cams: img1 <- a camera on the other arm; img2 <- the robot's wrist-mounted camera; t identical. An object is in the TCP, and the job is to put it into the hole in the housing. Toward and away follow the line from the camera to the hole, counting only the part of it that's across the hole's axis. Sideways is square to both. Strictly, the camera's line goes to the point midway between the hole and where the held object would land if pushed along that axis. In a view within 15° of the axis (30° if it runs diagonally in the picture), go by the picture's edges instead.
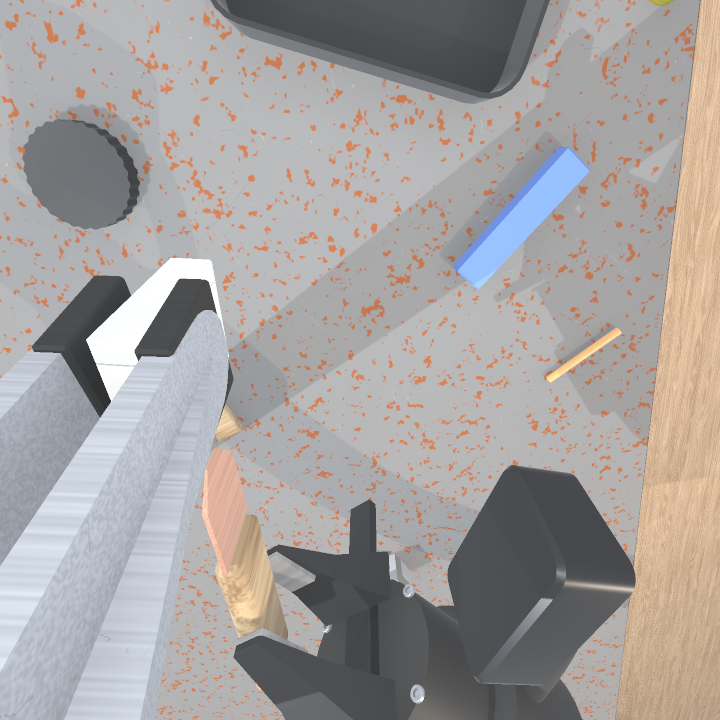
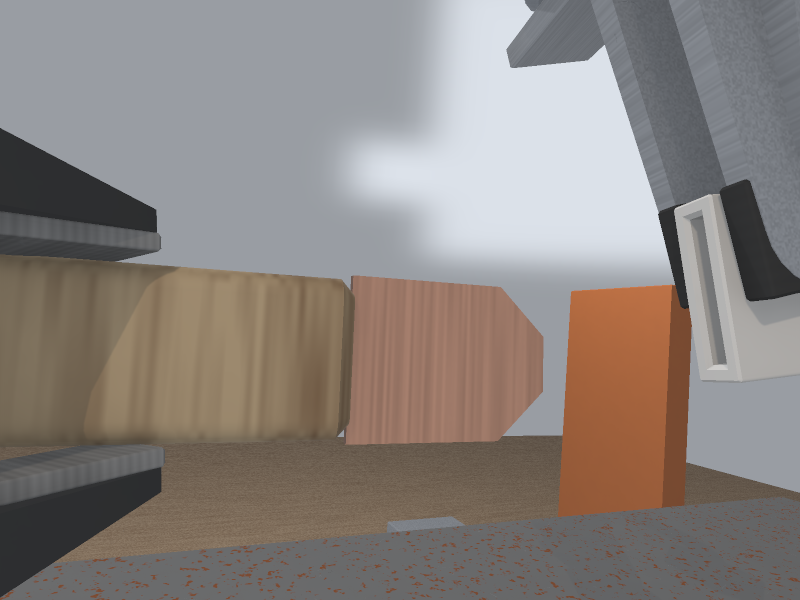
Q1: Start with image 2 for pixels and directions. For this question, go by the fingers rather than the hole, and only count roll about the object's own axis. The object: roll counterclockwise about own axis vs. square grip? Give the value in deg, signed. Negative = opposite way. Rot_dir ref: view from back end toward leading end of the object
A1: -1
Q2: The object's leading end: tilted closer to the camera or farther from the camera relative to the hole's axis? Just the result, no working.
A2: farther
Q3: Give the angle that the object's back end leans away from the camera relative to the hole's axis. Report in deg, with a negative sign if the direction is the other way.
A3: -6
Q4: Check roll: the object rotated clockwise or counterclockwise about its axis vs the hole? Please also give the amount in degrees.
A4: clockwise, 3°
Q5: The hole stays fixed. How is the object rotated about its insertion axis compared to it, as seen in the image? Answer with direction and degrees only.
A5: clockwise 3 degrees
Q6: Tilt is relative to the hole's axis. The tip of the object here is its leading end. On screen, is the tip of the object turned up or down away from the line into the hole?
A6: down
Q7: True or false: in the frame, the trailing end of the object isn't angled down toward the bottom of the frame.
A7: True
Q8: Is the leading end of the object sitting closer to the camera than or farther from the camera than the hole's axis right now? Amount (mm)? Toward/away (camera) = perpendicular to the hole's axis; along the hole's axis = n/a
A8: farther, 3.0 mm
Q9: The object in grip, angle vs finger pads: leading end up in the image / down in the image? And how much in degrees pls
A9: down, 5°
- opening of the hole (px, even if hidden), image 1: (187, 398)
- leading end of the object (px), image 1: (211, 458)
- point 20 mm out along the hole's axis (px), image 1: (204, 462)
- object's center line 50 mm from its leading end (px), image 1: (248, 578)
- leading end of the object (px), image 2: (541, 364)
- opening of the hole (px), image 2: (704, 290)
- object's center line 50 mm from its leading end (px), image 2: (207, 354)
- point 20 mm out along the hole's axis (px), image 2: (597, 299)
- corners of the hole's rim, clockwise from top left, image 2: (686, 220), (699, 215), (723, 365), (709, 365)
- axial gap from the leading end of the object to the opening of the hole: 29.4 mm
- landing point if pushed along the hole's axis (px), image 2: (698, 347)
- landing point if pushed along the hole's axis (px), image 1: (189, 370)
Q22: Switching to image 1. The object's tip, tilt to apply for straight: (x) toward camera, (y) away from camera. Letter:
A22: x
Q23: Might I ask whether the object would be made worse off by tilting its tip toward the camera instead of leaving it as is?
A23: No
